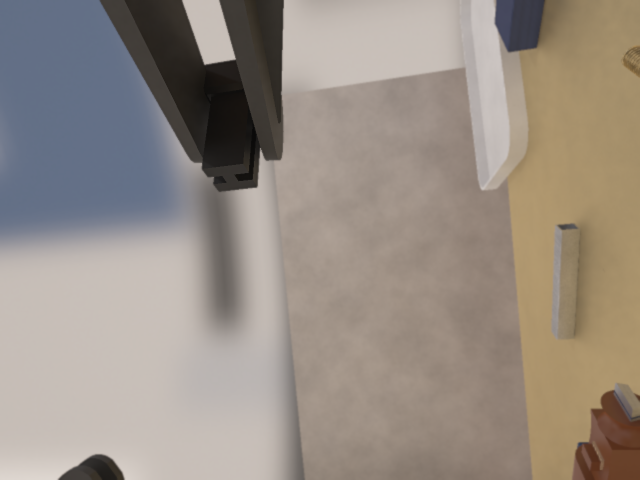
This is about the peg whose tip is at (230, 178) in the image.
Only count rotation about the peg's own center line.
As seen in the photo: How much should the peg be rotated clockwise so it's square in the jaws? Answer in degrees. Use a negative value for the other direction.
9

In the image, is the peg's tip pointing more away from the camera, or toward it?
toward

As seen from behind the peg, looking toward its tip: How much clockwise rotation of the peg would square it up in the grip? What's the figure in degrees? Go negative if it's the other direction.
-9

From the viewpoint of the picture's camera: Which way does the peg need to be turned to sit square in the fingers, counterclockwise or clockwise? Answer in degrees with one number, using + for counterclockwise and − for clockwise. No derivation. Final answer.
-9
